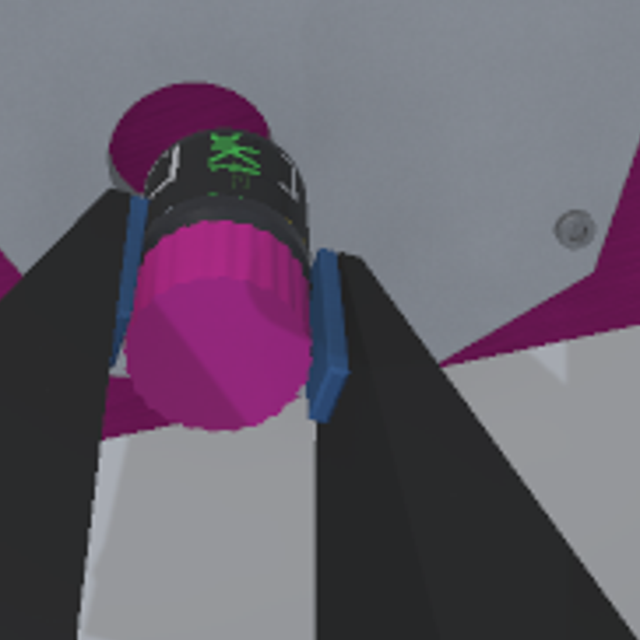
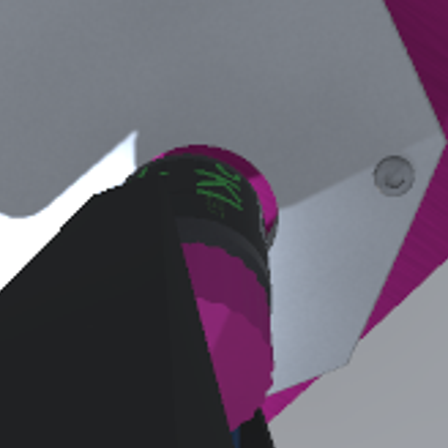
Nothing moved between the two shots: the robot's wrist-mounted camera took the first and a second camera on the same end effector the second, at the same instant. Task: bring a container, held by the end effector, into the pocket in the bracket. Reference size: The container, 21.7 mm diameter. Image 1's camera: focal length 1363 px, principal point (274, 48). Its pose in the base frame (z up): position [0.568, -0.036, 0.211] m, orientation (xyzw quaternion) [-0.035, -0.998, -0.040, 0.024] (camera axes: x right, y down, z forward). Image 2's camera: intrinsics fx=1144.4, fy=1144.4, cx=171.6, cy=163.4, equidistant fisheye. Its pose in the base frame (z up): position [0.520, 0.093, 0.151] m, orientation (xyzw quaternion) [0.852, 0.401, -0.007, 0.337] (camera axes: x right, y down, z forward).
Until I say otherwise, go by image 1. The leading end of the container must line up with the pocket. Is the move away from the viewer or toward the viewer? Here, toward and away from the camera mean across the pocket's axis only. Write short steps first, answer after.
Image 1: leading end at (225, 193), pocket at (191, 157)
Image 2: leading end at (186, 216), pocket at (200, 217)
Let g be the gap along the axis, d the offset away from image 1's camera, and s the offset to the right in image 1
s ≈ 3.8 mm
In image 1 it looks 5.4 mm out along the axis: 0.46 g + 0.89 d - 0.02 s = 5.4
In image 2 it looks 0.1 mm out along the axis: 0.42 g - 0.73 d - 0.55 s = 0.1
Solving: g = 8.4 mm, d = 1.8 mm
So: Toward
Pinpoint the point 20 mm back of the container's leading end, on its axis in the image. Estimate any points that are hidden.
(221, 273)
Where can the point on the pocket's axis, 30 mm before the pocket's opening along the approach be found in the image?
(205, 273)
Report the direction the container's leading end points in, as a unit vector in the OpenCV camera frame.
[-0.01, -0.39, 0.92]
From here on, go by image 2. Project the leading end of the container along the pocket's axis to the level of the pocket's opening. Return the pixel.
(190, 193)
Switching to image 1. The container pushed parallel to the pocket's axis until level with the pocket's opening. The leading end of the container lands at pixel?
(220, 164)
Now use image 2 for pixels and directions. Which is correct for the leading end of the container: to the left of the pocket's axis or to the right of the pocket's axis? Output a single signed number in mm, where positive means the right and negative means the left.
-2.0
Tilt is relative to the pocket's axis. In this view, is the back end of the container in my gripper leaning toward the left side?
No
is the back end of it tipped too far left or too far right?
right
